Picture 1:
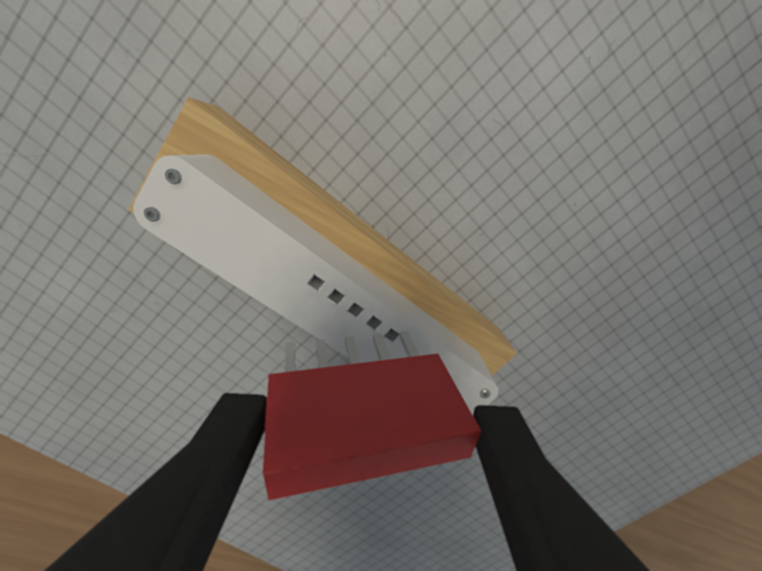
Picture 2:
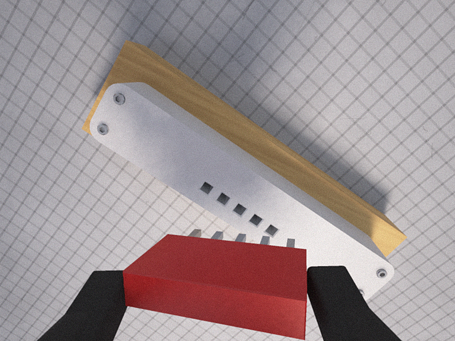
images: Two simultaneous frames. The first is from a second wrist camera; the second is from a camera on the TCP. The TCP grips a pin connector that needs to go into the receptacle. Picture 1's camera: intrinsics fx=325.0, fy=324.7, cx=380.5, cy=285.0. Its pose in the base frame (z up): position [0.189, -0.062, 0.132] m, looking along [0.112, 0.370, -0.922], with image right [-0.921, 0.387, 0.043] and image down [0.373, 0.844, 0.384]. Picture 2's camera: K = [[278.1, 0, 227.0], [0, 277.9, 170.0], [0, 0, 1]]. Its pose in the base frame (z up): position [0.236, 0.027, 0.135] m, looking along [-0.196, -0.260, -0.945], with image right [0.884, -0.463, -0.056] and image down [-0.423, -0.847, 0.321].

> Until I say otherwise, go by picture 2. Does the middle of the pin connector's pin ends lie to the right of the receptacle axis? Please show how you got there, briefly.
Leading end at (242, 237), receptacle at (239, 210)
Gap along the axis ≈ 18.9 mm
Pushed straight in, it lands at (242, 211)
Its miss has a component of 3.1 px to the right
Scale that way ≈ 2.49 px/mm
Offset = 3.1 / 2.49 = 1.2 mm
Answer: Yes

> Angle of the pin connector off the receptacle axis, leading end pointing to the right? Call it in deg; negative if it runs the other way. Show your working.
Leading end at (242, 237)
30 mm back along its center line: (215, 287)
If it were straight, that would be at (241, 306)
The difference has a component of 26.9 px to the left
At about 4.25 px/mm, that's 26.9 / 4.25 = 6.3 mm
Its back end leans asin(6.3 / 30) = 12° that way, so its leading end points to the right
Answer: 12

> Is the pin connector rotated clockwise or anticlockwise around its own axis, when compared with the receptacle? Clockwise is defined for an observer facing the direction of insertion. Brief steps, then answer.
Across its leading end, its midline runs from (194, 232) to (294, 242)
Matched to the receptacle, that would run from (203, 205) to (283, 270)
So it's rolled about 36° anticlockwise
Answer: Anticlockwise

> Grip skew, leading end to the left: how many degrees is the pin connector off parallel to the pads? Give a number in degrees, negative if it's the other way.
-15

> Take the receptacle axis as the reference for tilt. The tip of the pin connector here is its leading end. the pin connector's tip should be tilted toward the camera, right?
yes

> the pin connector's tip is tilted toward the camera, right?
no
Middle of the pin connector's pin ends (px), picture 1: (349, 339)
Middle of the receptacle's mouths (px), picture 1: (355, 310)
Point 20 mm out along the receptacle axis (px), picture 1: (353, 343)
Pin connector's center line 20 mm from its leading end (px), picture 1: (363, 396)
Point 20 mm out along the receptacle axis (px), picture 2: (238, 237)
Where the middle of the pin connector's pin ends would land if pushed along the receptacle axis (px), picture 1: (351, 309)
